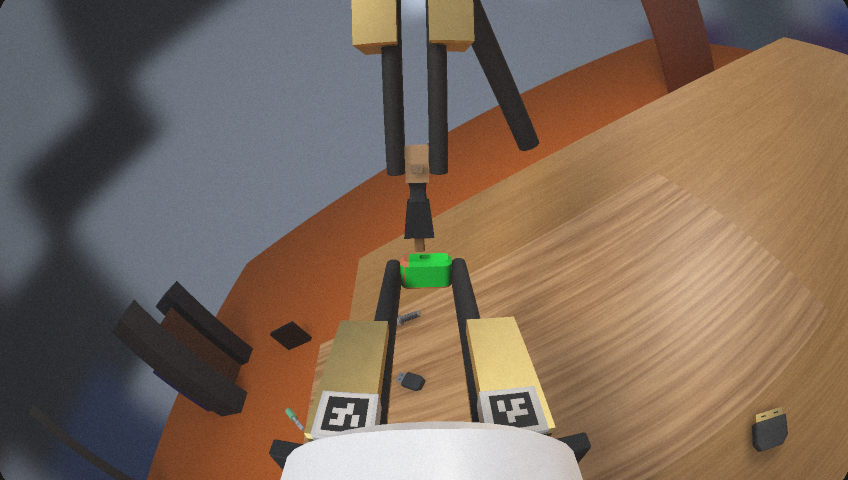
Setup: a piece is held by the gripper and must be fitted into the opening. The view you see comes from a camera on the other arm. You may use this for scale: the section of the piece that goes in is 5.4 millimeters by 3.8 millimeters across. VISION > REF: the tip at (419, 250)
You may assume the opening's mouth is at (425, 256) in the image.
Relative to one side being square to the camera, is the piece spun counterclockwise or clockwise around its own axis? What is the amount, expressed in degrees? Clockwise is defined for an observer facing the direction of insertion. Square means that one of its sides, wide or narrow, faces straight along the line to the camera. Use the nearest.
Hard to tell from this view: probably between 34° clockwise and 12° counterclockwise. I'd look again from closer, or from another side.
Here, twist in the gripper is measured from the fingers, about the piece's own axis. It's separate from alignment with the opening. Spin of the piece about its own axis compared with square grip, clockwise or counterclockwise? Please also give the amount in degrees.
Can't tell exactly from this view: probably between 14° clockwise and 33° counterclockwise. A closer look or another angle would help.
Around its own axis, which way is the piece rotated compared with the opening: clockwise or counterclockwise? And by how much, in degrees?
Hard to tell from this view: probably between 25° clockwise and 21° counterclockwise. I'd look again from closer, or from another side.
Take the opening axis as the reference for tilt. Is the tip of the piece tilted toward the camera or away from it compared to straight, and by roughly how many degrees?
Toward the camera, 4°
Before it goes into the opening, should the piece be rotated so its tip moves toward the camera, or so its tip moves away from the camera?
It should be rotated so its tip moves away from the camera.
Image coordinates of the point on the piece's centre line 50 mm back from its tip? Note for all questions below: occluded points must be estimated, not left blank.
(416, 155)
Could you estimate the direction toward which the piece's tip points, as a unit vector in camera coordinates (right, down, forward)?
[0.02, 0.92, 0.38]
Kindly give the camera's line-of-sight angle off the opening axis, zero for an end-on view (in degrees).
61°
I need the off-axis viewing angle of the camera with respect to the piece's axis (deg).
65°
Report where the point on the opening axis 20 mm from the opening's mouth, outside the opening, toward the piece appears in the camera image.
(424, 222)
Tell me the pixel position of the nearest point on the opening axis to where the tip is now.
(425, 250)
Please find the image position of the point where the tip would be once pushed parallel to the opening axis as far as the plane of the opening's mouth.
(420, 256)
